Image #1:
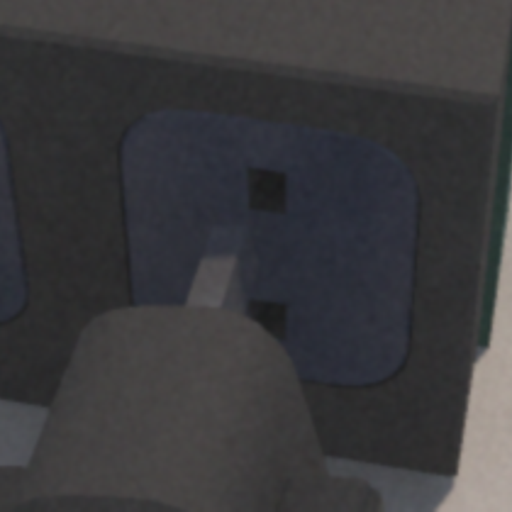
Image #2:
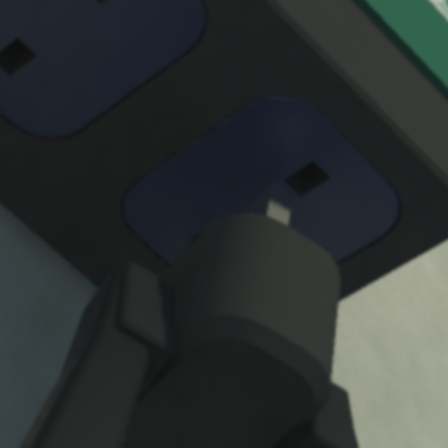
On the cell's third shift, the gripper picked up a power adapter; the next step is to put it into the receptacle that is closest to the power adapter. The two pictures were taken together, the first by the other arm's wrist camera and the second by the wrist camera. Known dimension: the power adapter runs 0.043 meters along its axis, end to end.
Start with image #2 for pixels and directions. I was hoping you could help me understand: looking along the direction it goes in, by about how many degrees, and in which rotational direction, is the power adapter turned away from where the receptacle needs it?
13° counterclockwise
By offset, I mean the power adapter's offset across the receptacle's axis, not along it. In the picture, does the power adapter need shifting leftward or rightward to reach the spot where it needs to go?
It needs shifting rightward.
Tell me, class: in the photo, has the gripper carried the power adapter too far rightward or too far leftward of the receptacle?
It has carried it too far leftward.
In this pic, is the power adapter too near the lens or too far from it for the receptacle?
Too far
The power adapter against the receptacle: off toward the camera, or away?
away
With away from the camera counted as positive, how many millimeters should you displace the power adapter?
-3.6 mm
